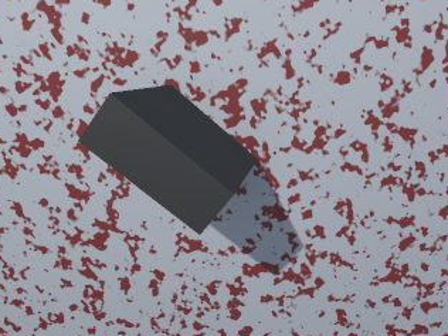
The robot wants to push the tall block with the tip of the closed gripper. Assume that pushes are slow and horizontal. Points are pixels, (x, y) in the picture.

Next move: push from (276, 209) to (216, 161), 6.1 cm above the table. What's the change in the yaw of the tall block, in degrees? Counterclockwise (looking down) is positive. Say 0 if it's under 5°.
17
